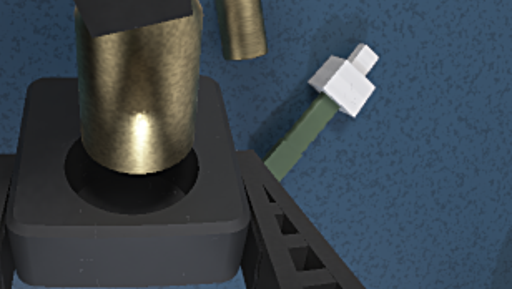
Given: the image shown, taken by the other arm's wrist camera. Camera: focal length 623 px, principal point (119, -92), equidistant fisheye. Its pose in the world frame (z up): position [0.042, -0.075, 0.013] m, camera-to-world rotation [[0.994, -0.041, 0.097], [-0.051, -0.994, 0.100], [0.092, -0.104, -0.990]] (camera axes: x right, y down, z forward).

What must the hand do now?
It's lined up and straight, so push it straight in.

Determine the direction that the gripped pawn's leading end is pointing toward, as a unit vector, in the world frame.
[0.01, -0.89, -0.46]

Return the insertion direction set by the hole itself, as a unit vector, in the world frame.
[0.00, -0.88, -0.47]

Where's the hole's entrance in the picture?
(131, 164)

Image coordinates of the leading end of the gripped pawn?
(137, 135)

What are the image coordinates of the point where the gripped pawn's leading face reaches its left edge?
(84, 134)

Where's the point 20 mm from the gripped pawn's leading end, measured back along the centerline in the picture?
(138, 40)

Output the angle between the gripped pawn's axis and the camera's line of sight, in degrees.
47°

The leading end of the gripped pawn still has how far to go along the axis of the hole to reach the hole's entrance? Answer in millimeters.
7 mm

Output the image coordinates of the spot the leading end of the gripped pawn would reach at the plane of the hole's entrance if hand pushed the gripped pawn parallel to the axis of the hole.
(137, 164)

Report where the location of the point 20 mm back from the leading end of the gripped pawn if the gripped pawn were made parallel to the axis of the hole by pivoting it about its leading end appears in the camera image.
(139, 40)

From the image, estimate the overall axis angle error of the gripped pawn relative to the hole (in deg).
1°
